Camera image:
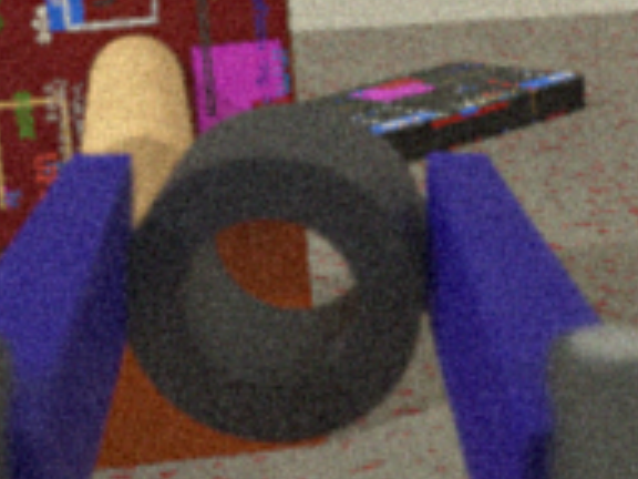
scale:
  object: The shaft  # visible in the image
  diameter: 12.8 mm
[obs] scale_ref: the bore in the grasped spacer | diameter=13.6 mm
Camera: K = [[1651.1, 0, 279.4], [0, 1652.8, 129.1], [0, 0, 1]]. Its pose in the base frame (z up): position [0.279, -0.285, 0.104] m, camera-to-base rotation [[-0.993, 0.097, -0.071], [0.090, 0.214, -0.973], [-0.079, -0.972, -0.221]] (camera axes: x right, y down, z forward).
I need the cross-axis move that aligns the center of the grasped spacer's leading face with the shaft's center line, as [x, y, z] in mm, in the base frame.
[13.3, 0.0, -2.4]
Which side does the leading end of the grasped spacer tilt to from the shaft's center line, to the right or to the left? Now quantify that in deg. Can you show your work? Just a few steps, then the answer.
Leading end at [292, 234]
10 mm back along its center line: [279, 274]
If it were straight, that would be at [304, 268]
The difference has a component of 25.6 px to the left
At about 12.35 px/mm, that's 25.6 / 12.35 = 2.1 mm
Its tail end leans asin(2.1 / 10) = 12° that way, so its leading end points to the right
Answer: 12° right
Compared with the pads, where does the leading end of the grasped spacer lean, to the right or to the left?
right
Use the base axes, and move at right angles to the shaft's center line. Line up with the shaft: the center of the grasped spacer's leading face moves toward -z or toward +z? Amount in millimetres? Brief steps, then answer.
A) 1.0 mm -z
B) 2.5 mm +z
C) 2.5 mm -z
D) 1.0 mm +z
Move to the right ≈ -13.1 mm, along [-1.00, 0.00, -0.08]
Move toward the bottom of the picture ≈ 3.5 mm, along [0.08, 0.00, -1.00]
z: -13.1 × -0.08 + 3.5 × -1.0 = -2.5 mm
Answer: C
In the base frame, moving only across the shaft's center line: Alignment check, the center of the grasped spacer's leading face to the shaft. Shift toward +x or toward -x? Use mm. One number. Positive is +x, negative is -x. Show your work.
Move to the right ≈ -13.1 mm, along [-1.00, 0.00, -0.08]
Move toward the bottom of the picture ≈ 3.5 mm, along [0.08, 0.00, -1.00]
x: -13.1 × -1.0 + 3.5 × 0.08 = 13.4 mm
Answer: 13.4
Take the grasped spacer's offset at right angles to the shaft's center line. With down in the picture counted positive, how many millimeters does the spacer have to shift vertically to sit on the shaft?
3.5 mm
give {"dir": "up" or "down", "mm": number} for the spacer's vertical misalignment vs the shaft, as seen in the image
{"dir": "up", "mm": 3.5}
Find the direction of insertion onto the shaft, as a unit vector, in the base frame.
[0.00, -1.00, 0.00]
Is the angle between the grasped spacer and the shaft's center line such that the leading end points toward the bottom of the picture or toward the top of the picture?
up
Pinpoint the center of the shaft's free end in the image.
[139, 187]
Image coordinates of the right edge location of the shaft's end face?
[192, 186]
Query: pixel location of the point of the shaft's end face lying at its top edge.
[138, 136]
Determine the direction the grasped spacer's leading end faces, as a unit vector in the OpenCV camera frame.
[0.12, -0.26, 0.96]
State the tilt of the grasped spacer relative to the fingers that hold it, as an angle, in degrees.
7
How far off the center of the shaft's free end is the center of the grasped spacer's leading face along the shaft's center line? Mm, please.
Unclear when looking along the axis: probably 21 to 40 mm. A side view would settle it.
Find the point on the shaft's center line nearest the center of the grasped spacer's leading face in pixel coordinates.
[142, 277]
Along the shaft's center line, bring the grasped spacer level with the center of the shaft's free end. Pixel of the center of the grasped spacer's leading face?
[263, 152]
